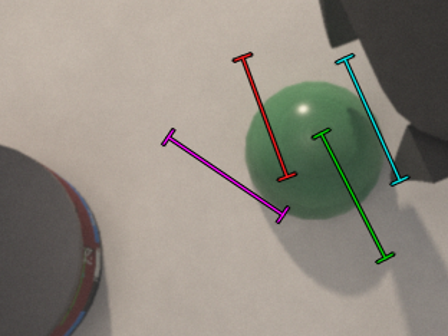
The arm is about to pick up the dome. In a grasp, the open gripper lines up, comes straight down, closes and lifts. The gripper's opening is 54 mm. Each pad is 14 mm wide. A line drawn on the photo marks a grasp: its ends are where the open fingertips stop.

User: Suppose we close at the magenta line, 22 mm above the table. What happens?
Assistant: The fingers miss it, and close on air.
